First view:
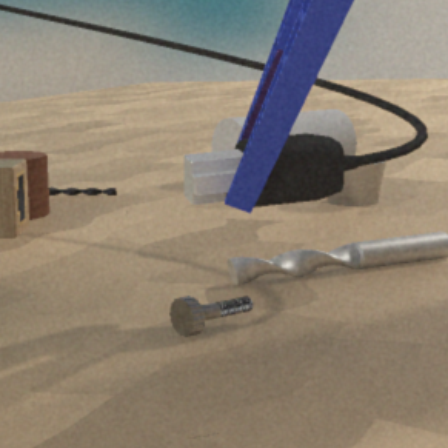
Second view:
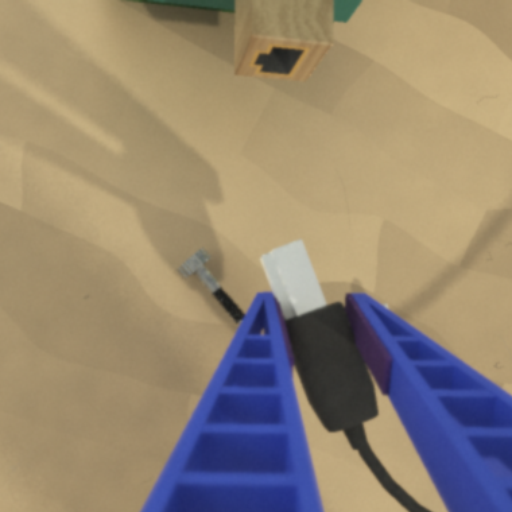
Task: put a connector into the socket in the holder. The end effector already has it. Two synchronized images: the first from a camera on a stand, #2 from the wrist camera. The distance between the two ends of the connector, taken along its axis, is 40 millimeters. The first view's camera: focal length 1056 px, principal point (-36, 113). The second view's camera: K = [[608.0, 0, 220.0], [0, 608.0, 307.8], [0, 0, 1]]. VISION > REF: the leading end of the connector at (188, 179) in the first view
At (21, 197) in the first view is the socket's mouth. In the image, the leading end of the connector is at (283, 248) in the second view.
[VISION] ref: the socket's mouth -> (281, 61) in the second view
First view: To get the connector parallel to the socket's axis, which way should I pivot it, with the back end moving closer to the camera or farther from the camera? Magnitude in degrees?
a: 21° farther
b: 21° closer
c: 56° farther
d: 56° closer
b
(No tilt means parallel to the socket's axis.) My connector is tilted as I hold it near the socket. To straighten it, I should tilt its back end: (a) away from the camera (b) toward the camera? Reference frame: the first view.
b
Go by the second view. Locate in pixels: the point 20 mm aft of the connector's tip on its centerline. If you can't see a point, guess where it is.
(317, 333)
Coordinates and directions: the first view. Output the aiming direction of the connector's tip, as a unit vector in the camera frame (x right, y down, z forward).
[-0.99, 0.10, -0.11]
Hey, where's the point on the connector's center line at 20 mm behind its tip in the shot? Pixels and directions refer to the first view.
(261, 172)
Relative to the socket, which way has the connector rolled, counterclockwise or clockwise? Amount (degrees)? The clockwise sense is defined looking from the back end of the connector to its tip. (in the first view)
11° counterclockwise
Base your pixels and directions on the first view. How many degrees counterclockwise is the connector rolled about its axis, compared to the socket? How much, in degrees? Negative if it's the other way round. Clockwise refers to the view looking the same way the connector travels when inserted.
+11
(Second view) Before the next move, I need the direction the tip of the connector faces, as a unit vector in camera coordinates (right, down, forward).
[-0.35, -0.93, 0.04]
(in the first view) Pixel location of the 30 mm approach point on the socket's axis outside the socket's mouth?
(133, 196)
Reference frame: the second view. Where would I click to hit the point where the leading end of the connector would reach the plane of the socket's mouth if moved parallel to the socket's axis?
(284, 51)
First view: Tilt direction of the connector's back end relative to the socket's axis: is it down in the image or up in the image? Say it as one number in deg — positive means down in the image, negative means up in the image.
-5
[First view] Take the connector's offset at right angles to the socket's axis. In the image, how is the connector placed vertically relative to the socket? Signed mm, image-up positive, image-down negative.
+4.2 mm
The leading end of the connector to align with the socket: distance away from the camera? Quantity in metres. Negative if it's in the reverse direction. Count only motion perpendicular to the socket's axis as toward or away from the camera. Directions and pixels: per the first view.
+0.0010
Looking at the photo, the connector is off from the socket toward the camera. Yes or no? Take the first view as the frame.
Yes
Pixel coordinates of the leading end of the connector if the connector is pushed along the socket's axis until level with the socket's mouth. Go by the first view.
(20, 182)
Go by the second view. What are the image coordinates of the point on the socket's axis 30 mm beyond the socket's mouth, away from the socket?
(280, 189)
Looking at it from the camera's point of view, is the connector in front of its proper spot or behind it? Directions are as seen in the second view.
front
